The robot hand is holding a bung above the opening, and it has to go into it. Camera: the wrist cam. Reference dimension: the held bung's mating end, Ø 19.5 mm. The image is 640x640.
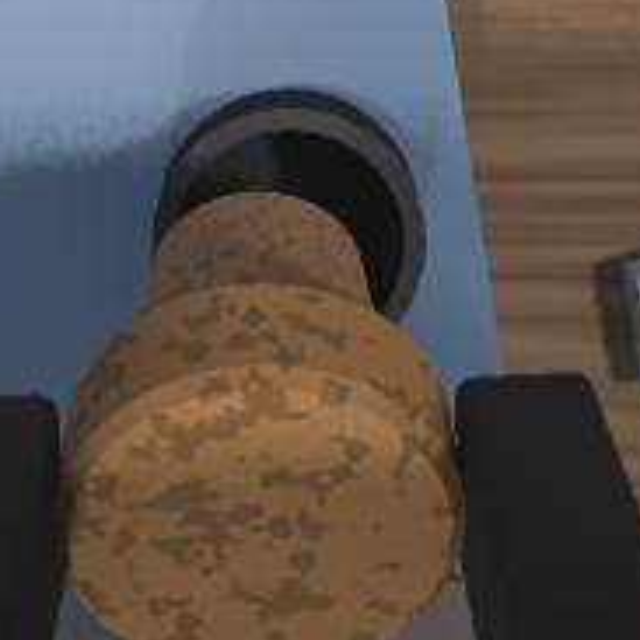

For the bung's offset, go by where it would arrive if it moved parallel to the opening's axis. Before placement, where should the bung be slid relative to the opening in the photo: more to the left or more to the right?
It should be slid more to the right.
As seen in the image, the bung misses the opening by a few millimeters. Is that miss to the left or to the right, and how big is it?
To the left, 2.6 mm
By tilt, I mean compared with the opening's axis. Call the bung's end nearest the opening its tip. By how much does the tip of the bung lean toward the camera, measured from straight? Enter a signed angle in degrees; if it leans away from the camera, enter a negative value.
19°
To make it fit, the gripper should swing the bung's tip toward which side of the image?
Right
